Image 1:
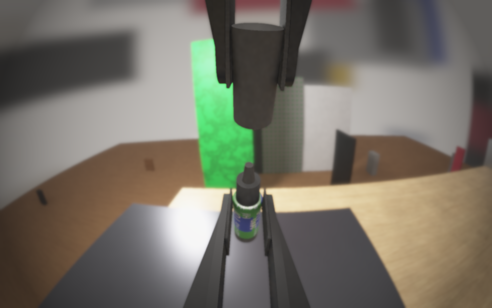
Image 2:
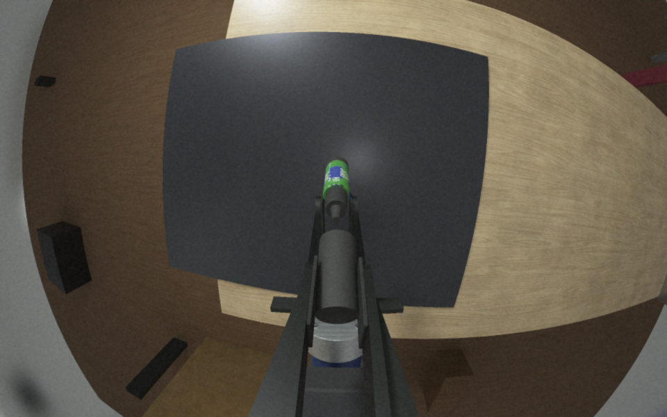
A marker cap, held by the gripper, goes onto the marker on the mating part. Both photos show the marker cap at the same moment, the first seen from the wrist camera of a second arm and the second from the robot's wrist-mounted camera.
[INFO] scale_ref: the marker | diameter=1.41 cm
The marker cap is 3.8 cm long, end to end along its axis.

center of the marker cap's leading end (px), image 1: (252, 117)
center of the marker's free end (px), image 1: (249, 164)
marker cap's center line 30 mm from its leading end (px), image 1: (256, 48)
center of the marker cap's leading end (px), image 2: (337, 241)
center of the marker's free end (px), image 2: (336, 219)
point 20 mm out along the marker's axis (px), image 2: (335, 243)
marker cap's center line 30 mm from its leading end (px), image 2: (337, 298)
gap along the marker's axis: 23.5 mm
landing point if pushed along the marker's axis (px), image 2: (337, 213)
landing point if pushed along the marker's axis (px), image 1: (250, 158)
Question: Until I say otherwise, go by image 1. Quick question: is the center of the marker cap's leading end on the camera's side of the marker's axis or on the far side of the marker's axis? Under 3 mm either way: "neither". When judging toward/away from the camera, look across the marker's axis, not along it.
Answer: far side
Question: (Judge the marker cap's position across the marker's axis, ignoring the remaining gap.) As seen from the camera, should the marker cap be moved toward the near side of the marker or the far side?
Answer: near
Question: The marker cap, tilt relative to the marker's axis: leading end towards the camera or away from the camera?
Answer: away
